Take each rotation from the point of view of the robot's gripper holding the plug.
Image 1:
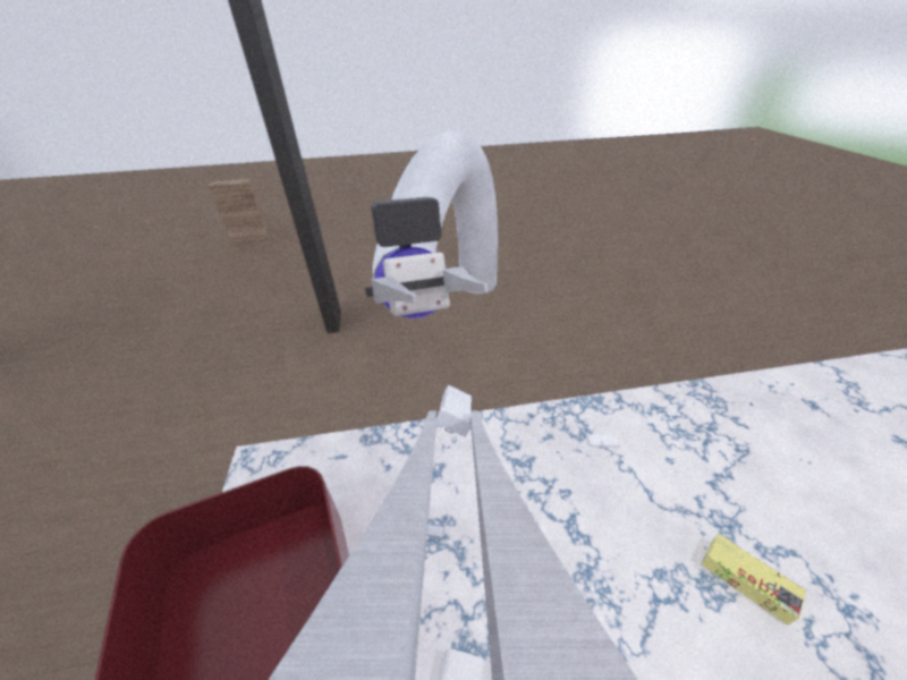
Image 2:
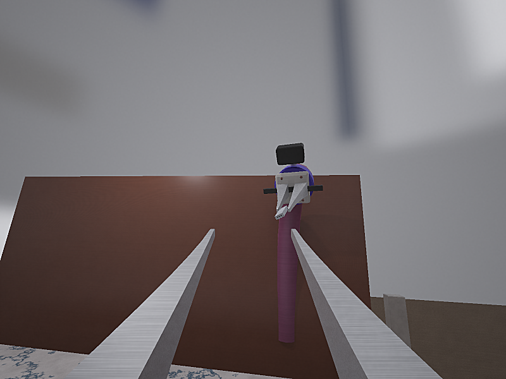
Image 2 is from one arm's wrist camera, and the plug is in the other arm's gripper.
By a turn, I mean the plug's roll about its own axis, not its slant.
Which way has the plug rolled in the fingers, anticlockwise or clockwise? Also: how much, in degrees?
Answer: clockwise, 25.9°
